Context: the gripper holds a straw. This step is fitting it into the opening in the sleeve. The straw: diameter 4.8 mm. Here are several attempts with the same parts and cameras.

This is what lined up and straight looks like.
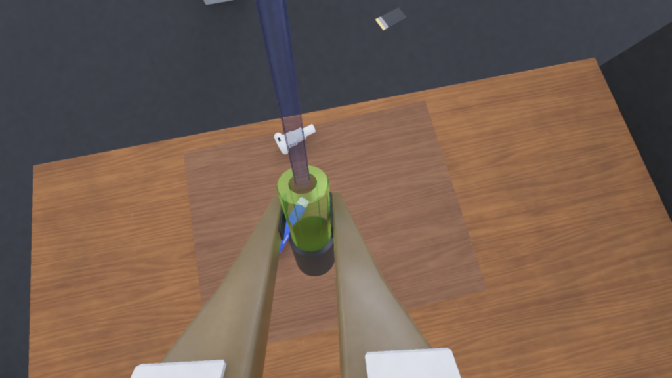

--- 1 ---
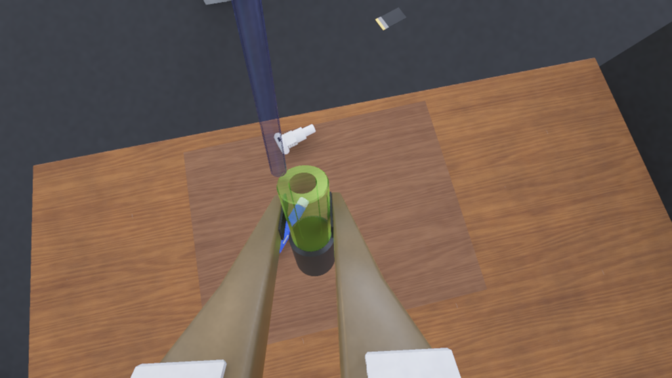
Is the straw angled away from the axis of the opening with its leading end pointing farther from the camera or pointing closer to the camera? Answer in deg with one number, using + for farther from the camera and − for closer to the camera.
1

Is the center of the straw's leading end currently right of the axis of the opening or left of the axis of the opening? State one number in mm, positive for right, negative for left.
-6

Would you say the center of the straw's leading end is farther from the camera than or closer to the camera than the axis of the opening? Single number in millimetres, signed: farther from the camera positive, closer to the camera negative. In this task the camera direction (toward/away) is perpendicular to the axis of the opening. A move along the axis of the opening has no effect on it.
4
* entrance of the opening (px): [302, 182]
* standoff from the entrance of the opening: 3 mm

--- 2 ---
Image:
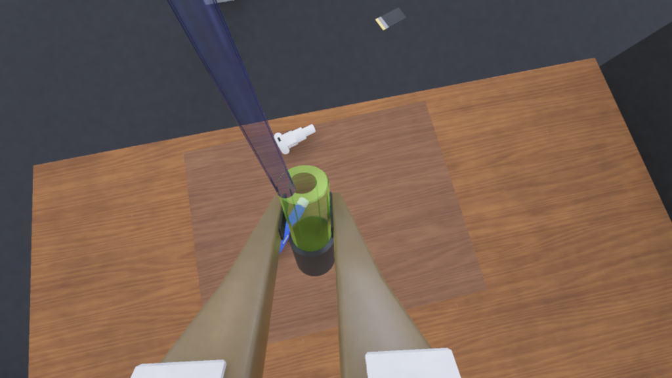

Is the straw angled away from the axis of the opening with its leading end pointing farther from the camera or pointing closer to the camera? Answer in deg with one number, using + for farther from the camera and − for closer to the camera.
7

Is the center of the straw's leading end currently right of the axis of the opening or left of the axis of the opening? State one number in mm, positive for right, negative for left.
-5

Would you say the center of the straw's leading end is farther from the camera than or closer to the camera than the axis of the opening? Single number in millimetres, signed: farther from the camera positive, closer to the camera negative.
-8
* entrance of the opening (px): [302, 182]
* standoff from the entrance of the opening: 7 mm

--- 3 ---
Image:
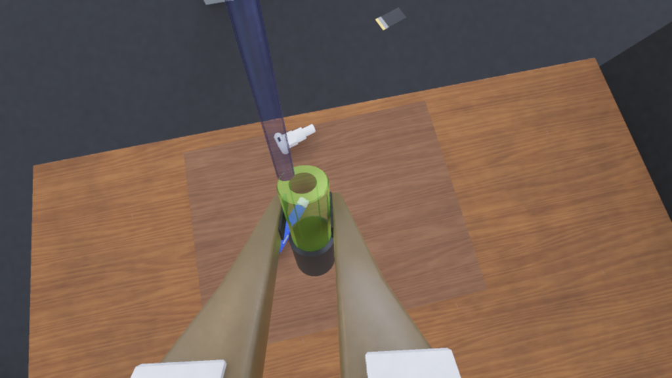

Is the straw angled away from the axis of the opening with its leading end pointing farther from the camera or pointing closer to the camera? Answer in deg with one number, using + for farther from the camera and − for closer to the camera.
0

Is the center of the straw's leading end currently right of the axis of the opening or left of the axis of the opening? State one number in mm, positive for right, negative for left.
-4

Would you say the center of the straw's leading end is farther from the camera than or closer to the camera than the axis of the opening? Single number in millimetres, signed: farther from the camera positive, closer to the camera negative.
-3
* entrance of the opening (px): [302, 182]
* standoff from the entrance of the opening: 8 mm

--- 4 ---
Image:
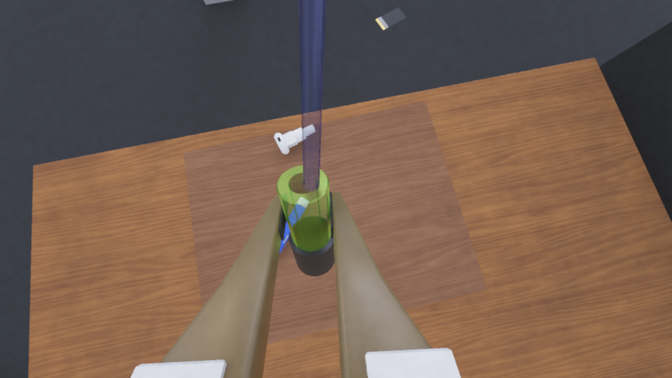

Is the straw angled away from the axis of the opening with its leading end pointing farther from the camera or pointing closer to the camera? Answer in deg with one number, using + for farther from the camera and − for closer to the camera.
-9

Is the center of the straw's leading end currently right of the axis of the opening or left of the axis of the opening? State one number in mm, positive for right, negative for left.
2

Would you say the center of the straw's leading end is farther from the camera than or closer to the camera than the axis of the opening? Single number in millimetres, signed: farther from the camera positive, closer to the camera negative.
-3
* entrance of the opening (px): [302, 182]
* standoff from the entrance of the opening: 1 mm

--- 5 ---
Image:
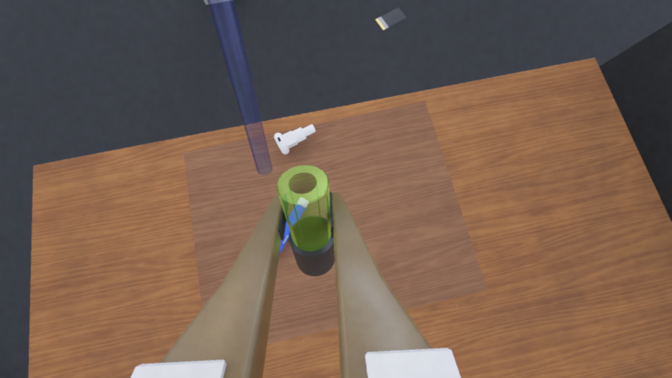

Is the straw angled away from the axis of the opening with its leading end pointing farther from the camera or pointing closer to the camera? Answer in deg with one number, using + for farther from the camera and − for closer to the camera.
-6

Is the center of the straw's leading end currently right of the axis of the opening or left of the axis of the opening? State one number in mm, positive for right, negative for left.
-10

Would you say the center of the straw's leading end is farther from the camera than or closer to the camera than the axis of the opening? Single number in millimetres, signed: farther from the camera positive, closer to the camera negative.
9
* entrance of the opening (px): [302, 182]
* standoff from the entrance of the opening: 0 mm
